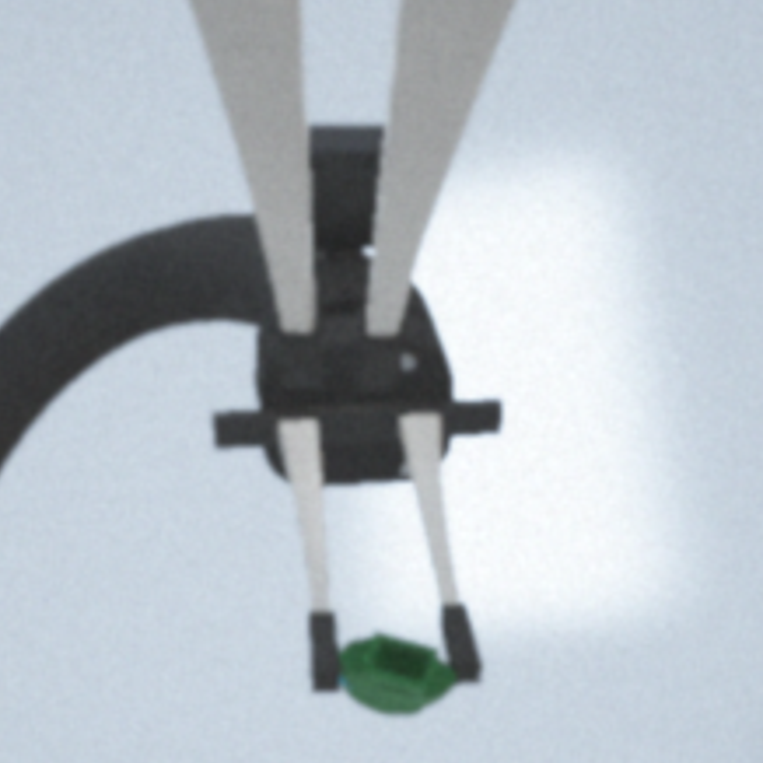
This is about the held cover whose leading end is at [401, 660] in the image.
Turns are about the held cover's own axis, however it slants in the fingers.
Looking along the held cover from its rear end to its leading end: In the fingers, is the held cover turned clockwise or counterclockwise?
counterclockwise
